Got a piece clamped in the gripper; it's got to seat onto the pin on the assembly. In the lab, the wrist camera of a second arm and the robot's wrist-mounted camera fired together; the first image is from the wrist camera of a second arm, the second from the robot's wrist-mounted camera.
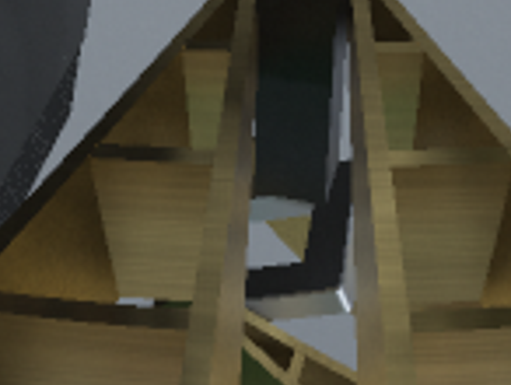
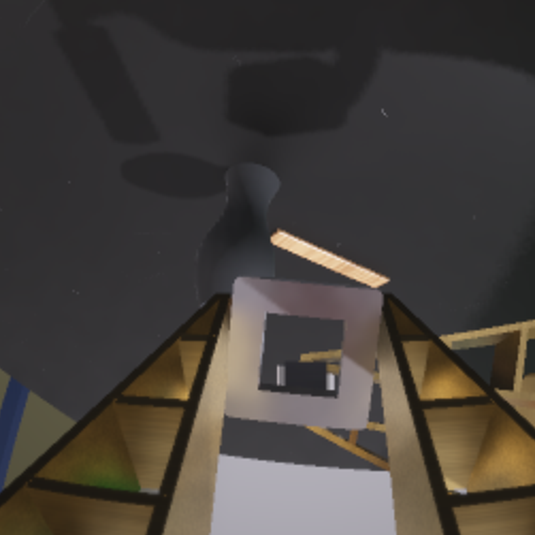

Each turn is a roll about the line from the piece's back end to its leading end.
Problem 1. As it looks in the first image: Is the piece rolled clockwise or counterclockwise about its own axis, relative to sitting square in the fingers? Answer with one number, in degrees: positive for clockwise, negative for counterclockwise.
-6
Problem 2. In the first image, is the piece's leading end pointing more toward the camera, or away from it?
toward
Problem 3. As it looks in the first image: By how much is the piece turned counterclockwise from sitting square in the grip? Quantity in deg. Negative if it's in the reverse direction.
6
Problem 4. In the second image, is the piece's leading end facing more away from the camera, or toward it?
away
